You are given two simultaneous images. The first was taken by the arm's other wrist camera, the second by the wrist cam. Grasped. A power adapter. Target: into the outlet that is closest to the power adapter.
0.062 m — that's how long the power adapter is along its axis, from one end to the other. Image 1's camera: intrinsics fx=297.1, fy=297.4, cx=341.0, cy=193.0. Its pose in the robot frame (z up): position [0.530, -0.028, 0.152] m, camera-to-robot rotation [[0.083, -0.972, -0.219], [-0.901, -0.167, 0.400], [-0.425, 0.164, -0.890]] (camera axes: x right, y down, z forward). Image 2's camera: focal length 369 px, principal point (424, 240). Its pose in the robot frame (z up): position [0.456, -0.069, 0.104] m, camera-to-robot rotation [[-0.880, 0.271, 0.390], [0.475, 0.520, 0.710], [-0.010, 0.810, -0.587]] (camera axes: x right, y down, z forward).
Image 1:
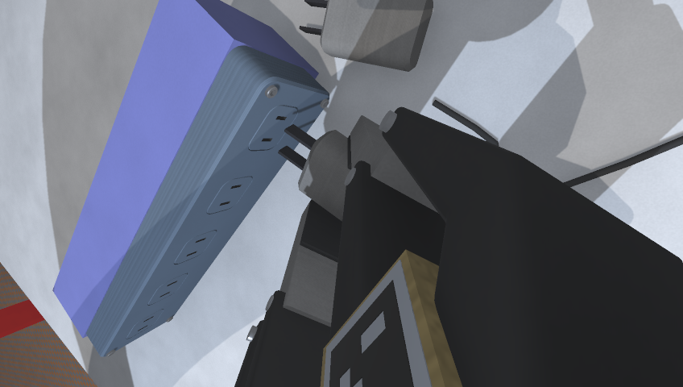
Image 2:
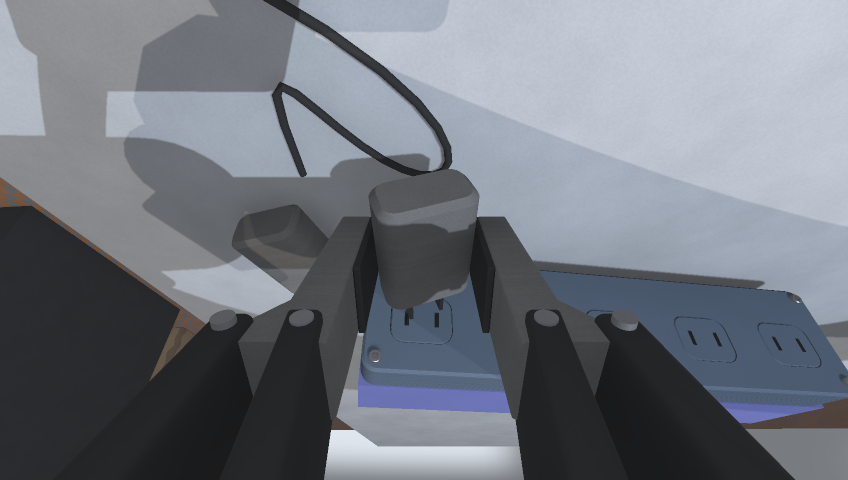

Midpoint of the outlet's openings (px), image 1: (274, 129)
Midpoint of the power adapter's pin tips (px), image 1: (285, 138)
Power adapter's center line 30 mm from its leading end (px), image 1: (338, 176)
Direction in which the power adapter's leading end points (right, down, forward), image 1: [-0.81, -0.58, 0.12]
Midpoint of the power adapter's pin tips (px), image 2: (423, 308)
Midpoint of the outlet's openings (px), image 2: (421, 318)
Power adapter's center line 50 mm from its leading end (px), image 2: (423, 219)
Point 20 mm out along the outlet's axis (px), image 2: (429, 297)
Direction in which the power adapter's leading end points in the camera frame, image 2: [0.00, 0.70, 0.72]
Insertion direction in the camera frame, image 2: [-0.14, 0.58, 0.80]
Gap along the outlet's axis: 6.2 mm
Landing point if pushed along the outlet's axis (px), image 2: (421, 315)
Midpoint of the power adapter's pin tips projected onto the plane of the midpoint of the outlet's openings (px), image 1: (276, 129)

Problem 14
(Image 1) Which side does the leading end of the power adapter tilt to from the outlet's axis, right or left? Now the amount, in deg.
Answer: Left, 11°

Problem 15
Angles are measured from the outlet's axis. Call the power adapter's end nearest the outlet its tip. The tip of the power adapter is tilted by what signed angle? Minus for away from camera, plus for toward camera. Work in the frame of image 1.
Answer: +4°

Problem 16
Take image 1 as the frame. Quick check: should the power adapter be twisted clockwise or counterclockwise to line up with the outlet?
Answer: clockwise

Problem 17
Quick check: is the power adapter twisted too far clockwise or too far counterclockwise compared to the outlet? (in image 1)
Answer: counterclockwise

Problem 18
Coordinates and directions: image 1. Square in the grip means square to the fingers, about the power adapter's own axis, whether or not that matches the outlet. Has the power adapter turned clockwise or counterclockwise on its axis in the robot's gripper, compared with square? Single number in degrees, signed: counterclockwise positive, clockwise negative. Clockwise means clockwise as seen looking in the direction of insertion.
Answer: 20

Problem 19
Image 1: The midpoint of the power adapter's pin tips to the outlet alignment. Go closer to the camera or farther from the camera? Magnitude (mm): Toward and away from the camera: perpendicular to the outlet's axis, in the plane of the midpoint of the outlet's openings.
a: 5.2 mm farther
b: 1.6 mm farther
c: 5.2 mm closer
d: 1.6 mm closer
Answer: d

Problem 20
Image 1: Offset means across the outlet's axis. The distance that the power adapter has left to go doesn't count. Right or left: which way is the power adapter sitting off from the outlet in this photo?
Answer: right

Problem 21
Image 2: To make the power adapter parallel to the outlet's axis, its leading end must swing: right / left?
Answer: Left

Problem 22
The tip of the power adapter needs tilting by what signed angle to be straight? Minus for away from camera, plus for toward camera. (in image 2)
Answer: -6°

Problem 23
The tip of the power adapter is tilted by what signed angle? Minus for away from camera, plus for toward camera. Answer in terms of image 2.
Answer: +6°
